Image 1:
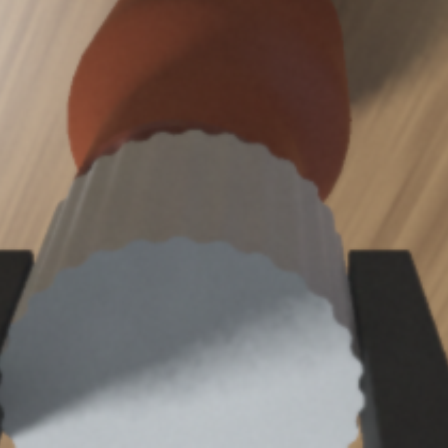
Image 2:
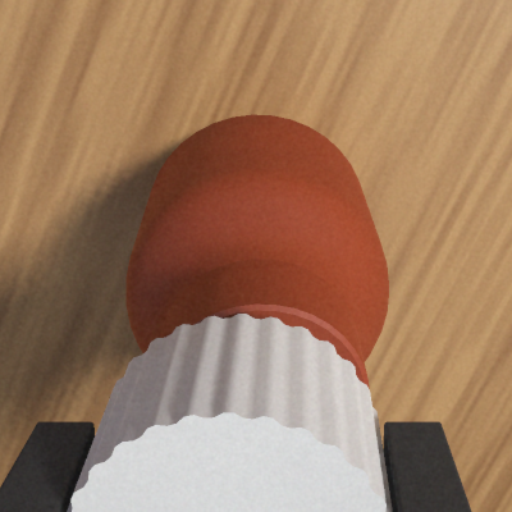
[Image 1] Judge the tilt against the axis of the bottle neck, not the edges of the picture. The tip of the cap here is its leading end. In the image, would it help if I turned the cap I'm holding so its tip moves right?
Yes
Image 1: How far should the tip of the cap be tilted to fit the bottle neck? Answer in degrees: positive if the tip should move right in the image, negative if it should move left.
+3°
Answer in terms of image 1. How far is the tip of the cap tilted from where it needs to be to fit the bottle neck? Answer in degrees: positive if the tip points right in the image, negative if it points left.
-3°
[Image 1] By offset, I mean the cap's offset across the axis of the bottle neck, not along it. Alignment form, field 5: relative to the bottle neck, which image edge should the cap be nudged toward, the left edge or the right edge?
Left edge
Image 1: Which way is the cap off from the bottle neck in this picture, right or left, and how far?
Right, 3.3 mm
